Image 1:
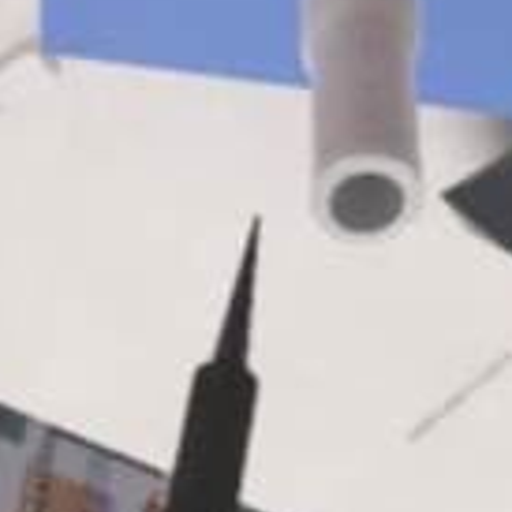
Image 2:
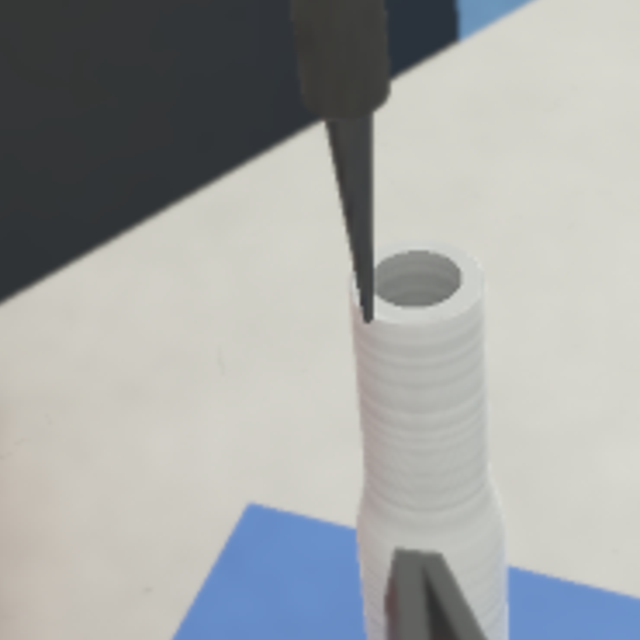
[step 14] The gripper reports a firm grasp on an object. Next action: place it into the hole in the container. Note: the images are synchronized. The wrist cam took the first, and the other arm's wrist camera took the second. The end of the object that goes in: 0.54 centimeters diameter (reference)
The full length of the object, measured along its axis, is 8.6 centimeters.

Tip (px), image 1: x=257, y=218
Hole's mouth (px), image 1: x=366, y=203
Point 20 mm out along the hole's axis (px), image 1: x=369, y=296
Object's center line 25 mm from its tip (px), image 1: x=233, y=341
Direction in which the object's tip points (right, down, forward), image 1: [0.15, -0.82, 0.54]
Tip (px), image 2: x=368, y=319
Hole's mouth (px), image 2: x=415, y=278
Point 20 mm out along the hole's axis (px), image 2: x=407, y=144
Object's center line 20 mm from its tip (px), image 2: x=355, y=186
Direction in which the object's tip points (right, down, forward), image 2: [0.11, 0.79, 0.60]
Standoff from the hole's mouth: 6 mm
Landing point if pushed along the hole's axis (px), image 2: x=371, y=362
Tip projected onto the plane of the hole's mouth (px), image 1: x=258, y=189
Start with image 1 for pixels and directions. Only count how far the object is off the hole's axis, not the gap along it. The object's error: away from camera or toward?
Toward the camera.
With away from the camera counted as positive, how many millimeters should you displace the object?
3 mm
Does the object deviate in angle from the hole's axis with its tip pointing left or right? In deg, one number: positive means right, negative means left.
6
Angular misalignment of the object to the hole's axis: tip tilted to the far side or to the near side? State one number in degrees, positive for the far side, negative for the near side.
-1
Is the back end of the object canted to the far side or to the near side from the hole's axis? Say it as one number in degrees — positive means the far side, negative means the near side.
1
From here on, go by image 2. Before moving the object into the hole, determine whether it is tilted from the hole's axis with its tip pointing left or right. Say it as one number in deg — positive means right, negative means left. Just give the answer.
0
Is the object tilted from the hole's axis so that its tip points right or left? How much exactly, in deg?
0°
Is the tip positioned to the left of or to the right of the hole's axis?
Left
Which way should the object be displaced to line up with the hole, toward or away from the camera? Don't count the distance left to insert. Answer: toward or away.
away
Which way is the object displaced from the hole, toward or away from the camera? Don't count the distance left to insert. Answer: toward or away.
toward
